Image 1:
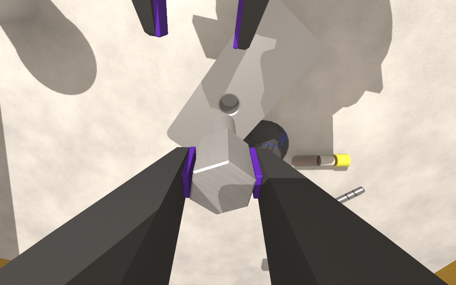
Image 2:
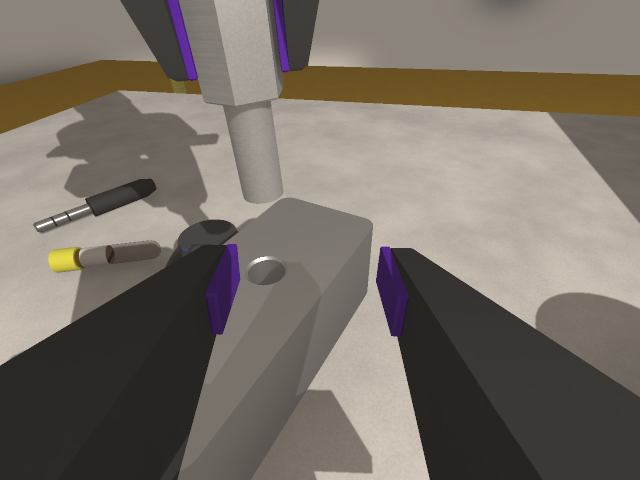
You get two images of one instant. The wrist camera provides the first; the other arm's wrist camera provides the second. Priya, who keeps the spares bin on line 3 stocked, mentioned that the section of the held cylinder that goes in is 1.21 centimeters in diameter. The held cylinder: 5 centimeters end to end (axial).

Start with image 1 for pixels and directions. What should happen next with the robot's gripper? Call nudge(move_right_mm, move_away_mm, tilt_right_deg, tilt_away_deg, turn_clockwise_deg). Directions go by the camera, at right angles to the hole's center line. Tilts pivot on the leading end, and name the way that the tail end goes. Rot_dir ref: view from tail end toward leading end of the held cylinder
nudge(2.4, -2.4, -2, -1, 0)

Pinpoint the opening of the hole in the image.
(229, 104)

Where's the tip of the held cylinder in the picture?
(223, 124)

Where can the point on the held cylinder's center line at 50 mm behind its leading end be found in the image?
(222, 190)

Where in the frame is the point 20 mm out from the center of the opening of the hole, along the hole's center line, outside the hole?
(228, 114)

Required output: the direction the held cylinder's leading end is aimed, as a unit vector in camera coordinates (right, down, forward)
[-0.02, -0.48, 0.88]

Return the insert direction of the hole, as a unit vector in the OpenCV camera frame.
[0.02, -0.46, 0.89]

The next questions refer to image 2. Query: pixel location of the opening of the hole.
(266, 270)

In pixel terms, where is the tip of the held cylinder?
(263, 193)

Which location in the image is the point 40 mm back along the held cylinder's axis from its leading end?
(235, 40)

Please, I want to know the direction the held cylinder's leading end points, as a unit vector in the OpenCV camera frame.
[0.06, 0.80, 0.60]

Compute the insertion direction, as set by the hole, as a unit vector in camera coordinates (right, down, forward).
[0.02, 0.79, 0.61]

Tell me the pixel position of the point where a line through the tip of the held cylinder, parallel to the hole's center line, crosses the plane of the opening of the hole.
(273, 265)

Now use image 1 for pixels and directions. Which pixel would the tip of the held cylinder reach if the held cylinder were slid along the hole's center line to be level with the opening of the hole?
(225, 108)
